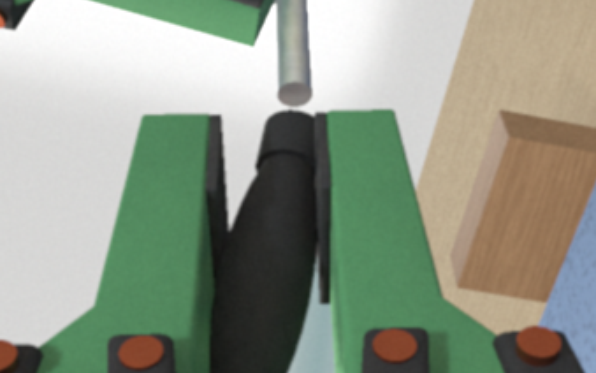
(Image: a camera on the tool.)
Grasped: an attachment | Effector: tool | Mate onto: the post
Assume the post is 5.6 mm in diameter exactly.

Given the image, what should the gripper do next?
Swing the attachment's rear end 9.8° right, pivoting on its leading end. Move the attachment 1.9 mm towards the camera. Then slide it straight on.

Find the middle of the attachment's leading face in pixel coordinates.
(295, 130)

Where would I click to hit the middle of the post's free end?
(294, 94)

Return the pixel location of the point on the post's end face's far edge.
(295, 107)

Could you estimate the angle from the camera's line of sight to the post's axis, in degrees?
46.2

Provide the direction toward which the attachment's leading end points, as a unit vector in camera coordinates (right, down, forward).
[0.14, -0.78, 0.61]

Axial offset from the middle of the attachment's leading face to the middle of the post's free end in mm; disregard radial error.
5.6 mm

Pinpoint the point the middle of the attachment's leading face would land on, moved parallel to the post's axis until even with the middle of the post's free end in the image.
(294, 103)

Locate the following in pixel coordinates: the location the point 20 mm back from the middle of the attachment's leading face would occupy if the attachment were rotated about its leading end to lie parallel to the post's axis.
(299, 236)
